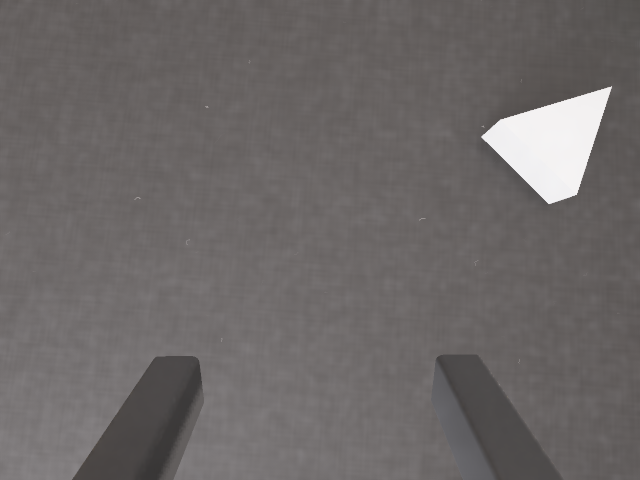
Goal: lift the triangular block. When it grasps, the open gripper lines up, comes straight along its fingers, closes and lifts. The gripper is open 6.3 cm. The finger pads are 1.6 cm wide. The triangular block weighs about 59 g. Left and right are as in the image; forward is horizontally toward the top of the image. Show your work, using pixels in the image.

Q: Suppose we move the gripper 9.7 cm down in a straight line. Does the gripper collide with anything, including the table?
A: Path of the gripper's tip: (317, 378) to (317, 332)
Height above the table: 15.0 cm to 5.3 cm
Nothing is in the way.
Answer: No.
